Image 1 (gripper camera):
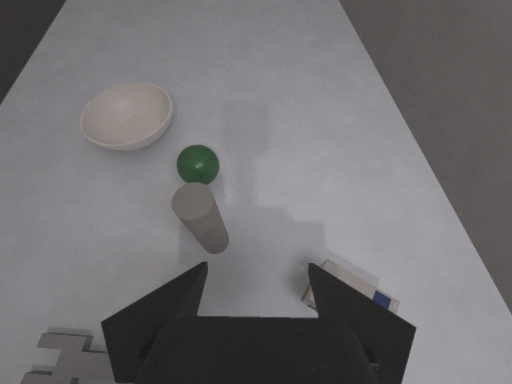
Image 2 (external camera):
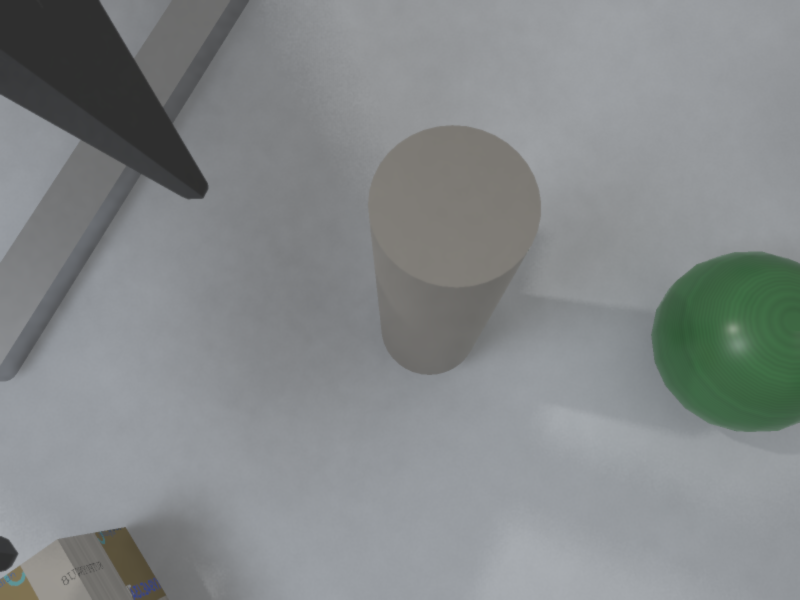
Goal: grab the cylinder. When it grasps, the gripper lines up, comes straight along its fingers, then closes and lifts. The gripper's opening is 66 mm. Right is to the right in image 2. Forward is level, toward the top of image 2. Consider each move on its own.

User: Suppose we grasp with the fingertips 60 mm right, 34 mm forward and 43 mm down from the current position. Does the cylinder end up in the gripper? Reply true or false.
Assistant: true

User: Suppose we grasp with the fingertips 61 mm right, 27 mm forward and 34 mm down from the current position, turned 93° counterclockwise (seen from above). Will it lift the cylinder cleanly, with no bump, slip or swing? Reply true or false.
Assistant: true

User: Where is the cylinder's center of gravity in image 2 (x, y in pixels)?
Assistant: (438, 283)

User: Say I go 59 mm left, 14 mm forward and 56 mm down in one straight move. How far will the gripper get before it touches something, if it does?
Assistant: All the way

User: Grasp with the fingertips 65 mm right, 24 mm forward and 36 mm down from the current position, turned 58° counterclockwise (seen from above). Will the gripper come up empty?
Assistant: No

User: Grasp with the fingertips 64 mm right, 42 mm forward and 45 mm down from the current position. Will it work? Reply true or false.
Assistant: true

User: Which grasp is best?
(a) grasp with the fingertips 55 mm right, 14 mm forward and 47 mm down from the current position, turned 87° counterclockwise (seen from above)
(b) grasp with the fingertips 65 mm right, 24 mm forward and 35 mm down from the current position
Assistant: (b)

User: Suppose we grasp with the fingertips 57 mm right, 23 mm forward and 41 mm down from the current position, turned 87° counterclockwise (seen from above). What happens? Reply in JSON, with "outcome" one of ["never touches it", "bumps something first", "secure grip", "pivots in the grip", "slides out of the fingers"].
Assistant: {"outcome": "secure grip"}
